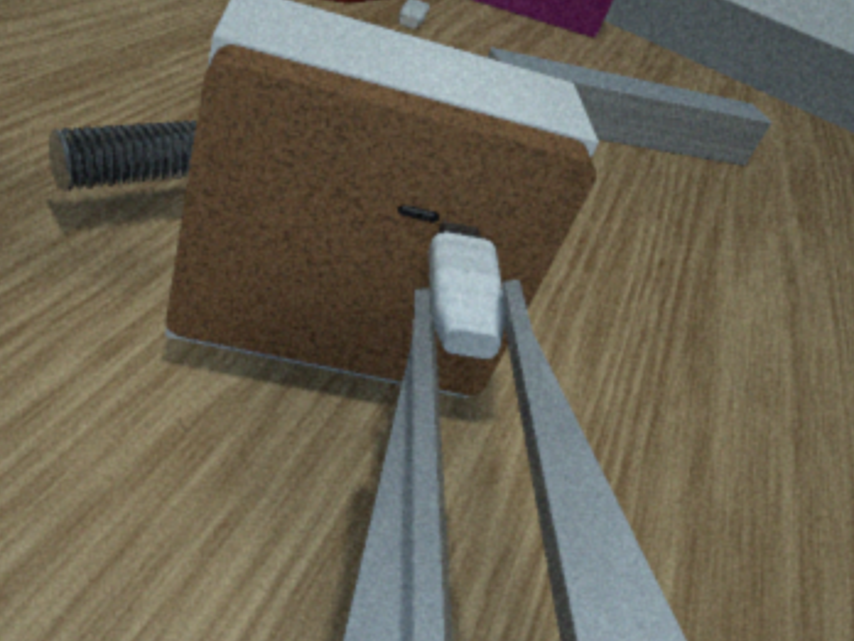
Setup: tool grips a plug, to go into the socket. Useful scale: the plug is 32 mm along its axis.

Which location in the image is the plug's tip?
(459, 228)
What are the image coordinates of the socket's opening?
(418, 213)
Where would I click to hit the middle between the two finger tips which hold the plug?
(467, 303)
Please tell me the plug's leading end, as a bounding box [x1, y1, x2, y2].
[438, 220, 479, 236]
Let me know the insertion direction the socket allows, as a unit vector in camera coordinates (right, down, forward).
[-0.01, -0.61, 0.80]
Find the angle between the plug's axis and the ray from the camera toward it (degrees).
36°
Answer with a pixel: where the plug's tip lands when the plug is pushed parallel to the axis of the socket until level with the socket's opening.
(458, 224)
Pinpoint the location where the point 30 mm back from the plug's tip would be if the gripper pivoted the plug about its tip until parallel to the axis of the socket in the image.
(471, 333)
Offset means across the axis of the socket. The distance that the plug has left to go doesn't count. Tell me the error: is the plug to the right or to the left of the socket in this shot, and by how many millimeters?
To the right, 7.7 millimeters
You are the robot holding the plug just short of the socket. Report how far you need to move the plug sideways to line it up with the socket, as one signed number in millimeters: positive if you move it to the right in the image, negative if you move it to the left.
-7.7 mm
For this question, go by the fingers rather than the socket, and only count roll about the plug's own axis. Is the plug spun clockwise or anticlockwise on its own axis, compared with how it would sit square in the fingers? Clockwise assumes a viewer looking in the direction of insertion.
clockwise
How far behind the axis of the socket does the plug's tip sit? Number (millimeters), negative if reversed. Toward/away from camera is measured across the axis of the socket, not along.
3.2
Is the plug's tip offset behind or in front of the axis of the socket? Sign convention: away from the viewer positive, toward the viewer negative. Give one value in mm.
3.2
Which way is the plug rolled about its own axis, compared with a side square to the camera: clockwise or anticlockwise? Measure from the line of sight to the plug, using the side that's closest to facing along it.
clockwise
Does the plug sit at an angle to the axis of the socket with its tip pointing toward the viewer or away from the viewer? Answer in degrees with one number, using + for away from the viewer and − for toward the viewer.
0
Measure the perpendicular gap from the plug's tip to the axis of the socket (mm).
8.3 mm
